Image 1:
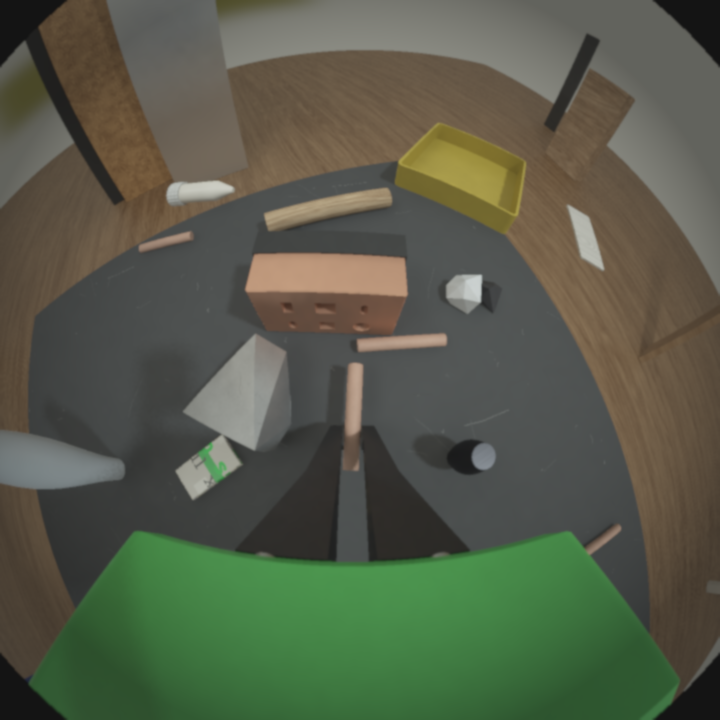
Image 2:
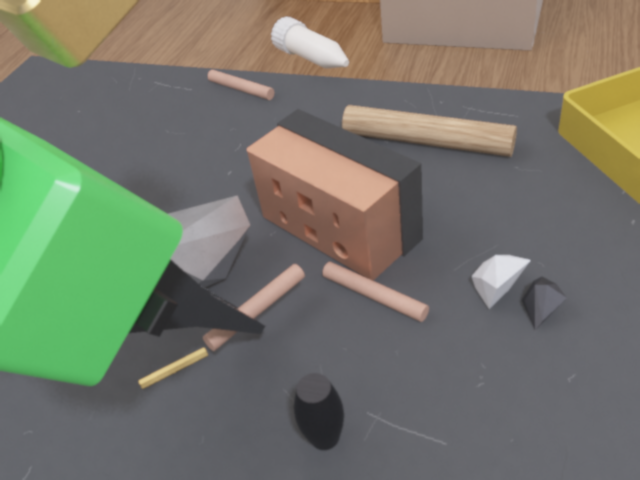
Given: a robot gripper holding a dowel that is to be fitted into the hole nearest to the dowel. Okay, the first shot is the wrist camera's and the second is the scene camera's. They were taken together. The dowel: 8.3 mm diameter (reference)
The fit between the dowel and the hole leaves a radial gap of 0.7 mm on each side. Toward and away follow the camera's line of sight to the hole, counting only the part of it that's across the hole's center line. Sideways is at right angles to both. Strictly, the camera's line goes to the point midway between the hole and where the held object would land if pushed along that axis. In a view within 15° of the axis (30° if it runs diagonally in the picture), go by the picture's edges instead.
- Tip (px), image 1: (355, 365)
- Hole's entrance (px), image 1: (361, 327)
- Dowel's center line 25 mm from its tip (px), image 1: (353, 409)
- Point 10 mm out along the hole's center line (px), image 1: (361, 342)
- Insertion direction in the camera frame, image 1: [0.02, -0.94, 0.33]
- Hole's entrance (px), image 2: (340, 250)
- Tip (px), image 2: (298, 271)
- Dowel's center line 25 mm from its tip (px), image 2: (261, 301)
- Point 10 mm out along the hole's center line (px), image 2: (327, 261)
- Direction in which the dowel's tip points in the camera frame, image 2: [0.70, -0.56, 0.45]
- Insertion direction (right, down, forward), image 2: [0.68, -0.57, 0.46]
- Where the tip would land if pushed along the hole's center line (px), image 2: (334, 240)
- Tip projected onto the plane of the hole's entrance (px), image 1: (356, 323)
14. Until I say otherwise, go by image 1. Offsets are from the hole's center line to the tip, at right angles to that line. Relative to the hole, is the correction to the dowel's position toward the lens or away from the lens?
Away from the lens
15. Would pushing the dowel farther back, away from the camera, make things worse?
No
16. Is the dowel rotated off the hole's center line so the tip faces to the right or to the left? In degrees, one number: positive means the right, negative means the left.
1
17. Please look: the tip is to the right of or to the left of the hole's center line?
Left
